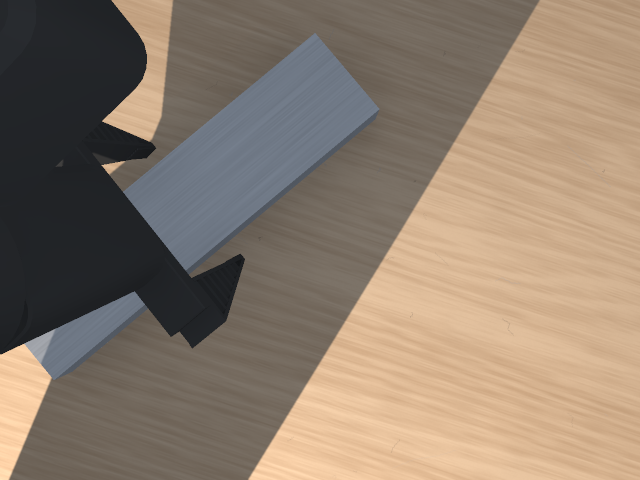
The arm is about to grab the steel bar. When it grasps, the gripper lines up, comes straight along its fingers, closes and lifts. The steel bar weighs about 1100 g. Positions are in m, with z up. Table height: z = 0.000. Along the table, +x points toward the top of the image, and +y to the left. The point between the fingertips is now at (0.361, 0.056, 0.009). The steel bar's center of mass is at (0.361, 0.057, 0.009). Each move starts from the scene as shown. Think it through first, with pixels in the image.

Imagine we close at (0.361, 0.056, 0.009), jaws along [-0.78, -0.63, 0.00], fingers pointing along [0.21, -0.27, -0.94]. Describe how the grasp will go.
Open fingertips: (151, 153) and (235, 257)
Their height above the table: 0.009 m
Way in: clear.
The fingers overlap it by 0.011 m from their tips.
Width at the pads: 0.044 m
Once gripped, the pads press on it head-on.
Weight: about 1100 g
Center of mass: (190, 206)
The pads can hold that.
Answer: It's held firmly, and lifts cleanly.

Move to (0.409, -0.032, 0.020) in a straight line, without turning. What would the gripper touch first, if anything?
Path of the gripper's tip: (193, 205) to (391, 94)
Height above the table: 0.009 m to 0.020 m
After 0.040 m, a finger hits the steel bar at (232, 104).
Answer: The steel bar

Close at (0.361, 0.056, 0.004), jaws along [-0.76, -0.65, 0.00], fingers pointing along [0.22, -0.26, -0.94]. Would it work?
Open fingertips: (154, 156) and (239, 256)
Their height above the table: 0.004 m
Way in: clear.
The fingers overlap it by 0.016 m from their tips.
Width at the pads: 0.043 m
Once gripped, the pads press on it head-on.
Weight: about 1100 g
Center of mass: (190, 206)
The pads can hold that.
Answer: Yes.
